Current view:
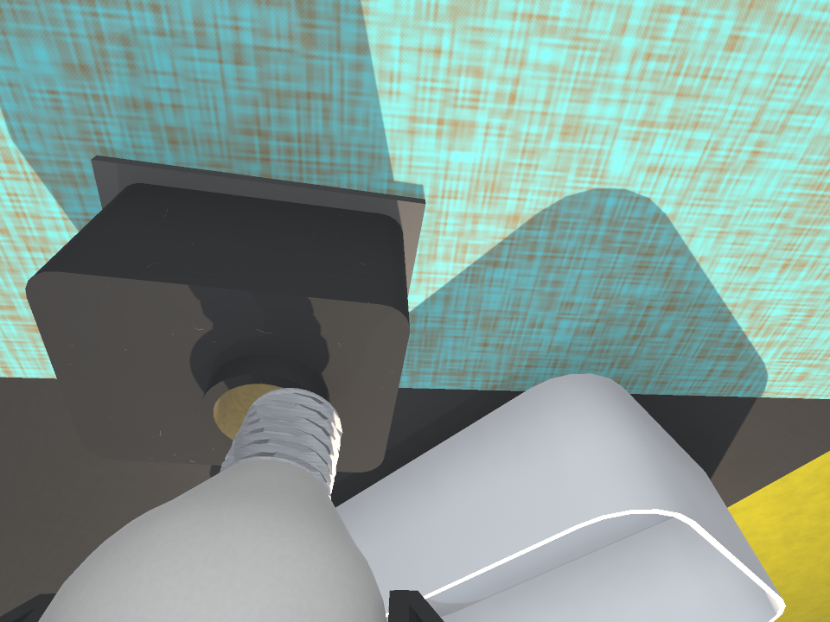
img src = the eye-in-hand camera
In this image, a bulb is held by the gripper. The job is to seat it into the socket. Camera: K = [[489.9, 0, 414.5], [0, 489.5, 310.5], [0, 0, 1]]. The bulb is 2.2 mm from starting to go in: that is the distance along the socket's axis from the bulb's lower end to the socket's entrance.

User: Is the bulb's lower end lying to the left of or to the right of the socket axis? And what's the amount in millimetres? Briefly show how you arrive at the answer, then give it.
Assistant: Leading end at (294, 424), socket at (264, 418)
Gap along the axis ≈ 2.2 mm
Pushed straight in, it lands at (296, 418)
Its miss has a component of 30.6 px right
Scale that way ≈ 3.81 px/mm
Offset = 30.6 / 3.81 = 8.0 mm
=> Right, 8.0 mm
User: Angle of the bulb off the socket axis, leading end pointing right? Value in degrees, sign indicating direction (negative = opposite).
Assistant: 5
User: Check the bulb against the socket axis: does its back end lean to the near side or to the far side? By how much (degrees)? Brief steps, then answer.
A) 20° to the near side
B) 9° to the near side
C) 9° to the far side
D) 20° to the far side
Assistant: If it were straight, the bulb would be seen about 51° from end-on
It's seen about 42° from end-on
Its back end leans 51 - 42 = 9° to the near side, so its leading end points to the far side
=> B
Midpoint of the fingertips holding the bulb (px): (231, 599)
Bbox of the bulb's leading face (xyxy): [250, 388, 339, 457]
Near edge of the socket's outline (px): (270, 384)
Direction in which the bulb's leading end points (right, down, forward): [-0.01, -0.46, 0.89]
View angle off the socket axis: 50°
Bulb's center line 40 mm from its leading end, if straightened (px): (266, 580)
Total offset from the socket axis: 8.3 mm
